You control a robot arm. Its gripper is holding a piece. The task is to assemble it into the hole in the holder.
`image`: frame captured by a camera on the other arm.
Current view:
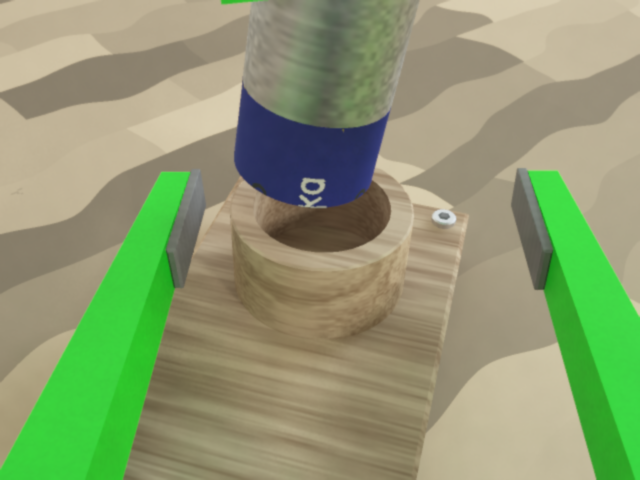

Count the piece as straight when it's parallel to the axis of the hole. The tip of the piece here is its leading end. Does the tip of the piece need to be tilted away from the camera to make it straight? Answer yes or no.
yes

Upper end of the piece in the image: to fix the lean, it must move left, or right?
left

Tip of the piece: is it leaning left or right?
Left.

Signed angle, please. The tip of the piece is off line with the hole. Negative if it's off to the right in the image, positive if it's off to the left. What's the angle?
8°

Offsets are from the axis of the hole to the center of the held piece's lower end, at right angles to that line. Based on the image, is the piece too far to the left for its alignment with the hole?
Yes
